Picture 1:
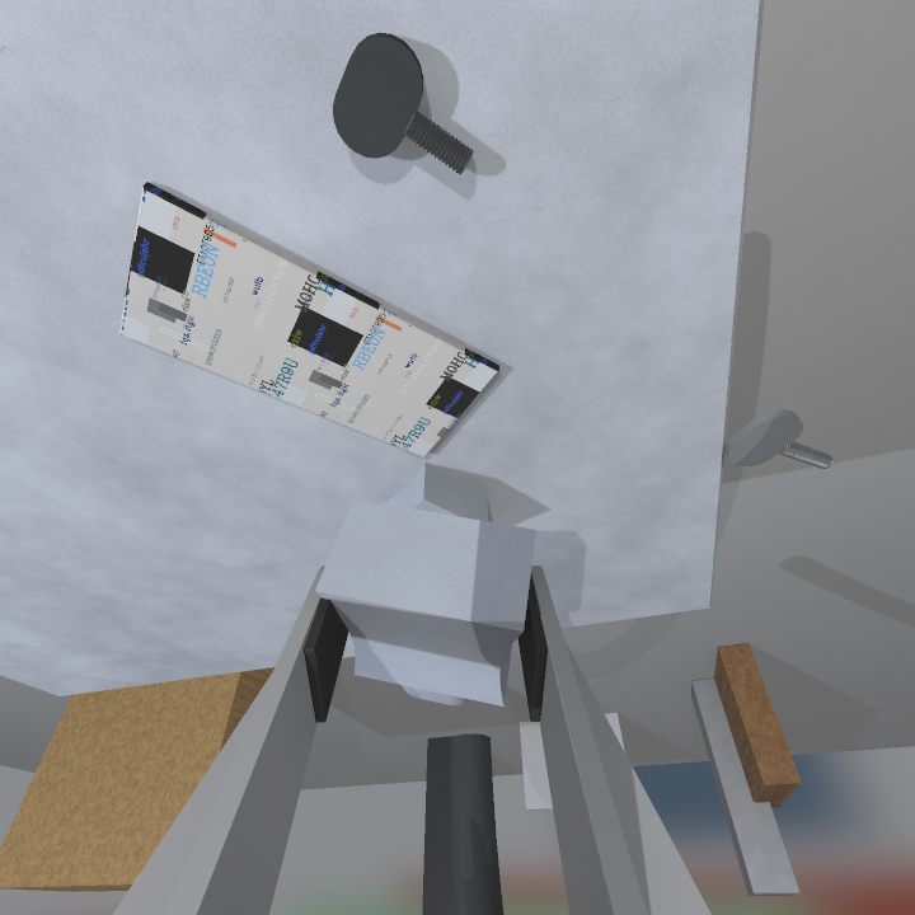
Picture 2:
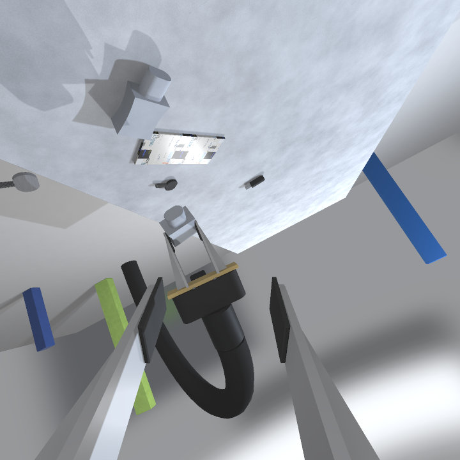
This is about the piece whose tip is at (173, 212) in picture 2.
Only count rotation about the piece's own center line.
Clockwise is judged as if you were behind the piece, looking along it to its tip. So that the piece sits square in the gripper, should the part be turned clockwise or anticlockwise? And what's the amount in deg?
anticlockwise, 12°
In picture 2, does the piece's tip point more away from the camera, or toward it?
toward
